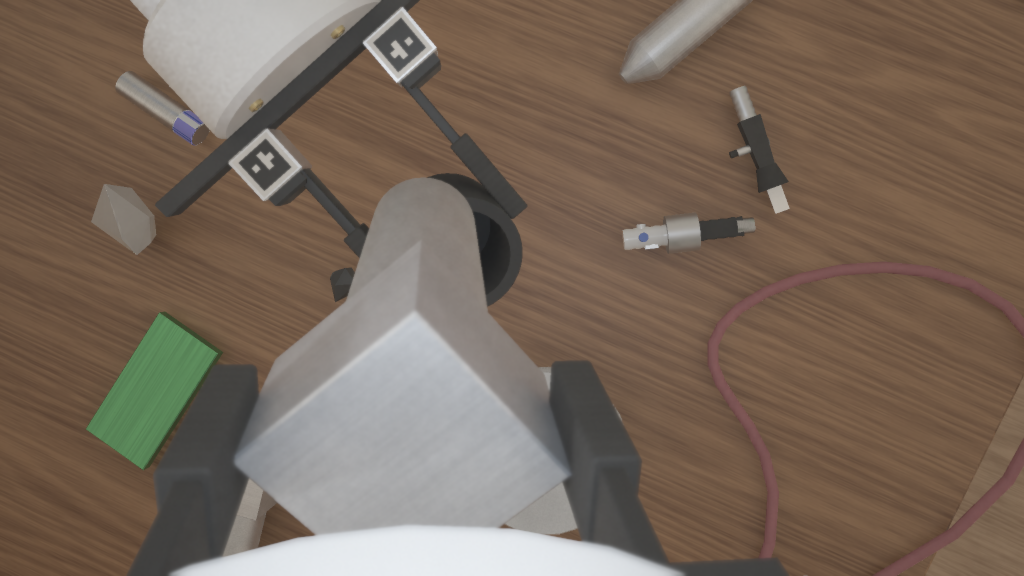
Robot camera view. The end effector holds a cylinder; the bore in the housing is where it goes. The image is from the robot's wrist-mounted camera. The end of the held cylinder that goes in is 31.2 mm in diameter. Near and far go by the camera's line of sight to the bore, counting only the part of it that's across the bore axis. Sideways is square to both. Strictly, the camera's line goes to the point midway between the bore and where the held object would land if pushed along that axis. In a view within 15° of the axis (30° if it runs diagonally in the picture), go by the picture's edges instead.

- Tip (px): (424, 227)
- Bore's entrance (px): (463, 257)
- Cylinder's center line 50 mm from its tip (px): (419, 284)
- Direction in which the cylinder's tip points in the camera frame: [-0.08, -0.35, 0.93]
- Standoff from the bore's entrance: 11.0 mm
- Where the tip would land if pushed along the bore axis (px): (420, 218)
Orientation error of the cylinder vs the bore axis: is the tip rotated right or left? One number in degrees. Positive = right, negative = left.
7.1
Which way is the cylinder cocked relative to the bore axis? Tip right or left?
Right
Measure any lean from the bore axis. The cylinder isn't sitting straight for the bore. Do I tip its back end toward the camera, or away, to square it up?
Away
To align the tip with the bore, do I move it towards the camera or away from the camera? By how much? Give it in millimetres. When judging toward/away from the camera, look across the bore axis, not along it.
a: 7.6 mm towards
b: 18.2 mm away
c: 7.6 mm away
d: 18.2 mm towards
b
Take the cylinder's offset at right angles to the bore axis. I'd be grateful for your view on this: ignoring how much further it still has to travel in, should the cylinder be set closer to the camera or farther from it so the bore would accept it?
farther
